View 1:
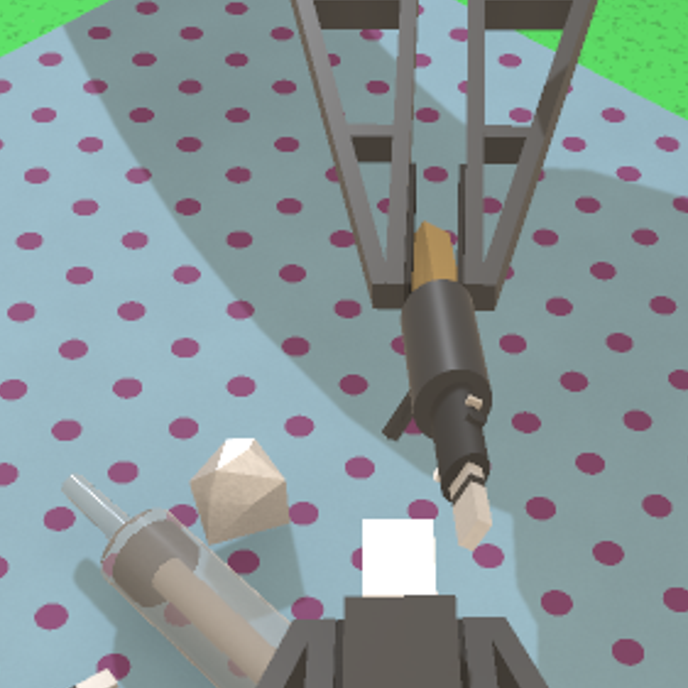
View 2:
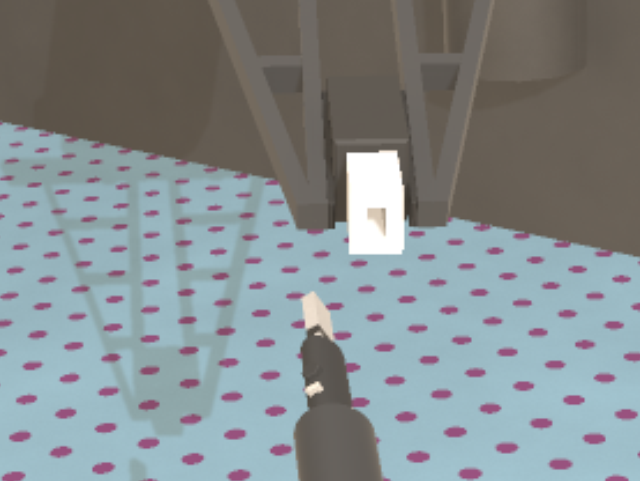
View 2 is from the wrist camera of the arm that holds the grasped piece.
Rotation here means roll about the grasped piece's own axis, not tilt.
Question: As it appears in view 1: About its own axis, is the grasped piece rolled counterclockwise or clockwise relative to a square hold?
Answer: clockwise
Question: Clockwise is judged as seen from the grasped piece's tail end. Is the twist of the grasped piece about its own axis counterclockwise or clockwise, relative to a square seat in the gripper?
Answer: counterclockwise
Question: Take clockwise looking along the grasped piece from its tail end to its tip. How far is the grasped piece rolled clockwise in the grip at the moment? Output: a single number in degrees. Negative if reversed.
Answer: -30
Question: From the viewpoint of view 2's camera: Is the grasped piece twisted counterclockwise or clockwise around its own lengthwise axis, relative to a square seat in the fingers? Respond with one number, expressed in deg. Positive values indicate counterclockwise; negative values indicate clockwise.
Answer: 30
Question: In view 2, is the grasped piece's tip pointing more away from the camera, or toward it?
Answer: away
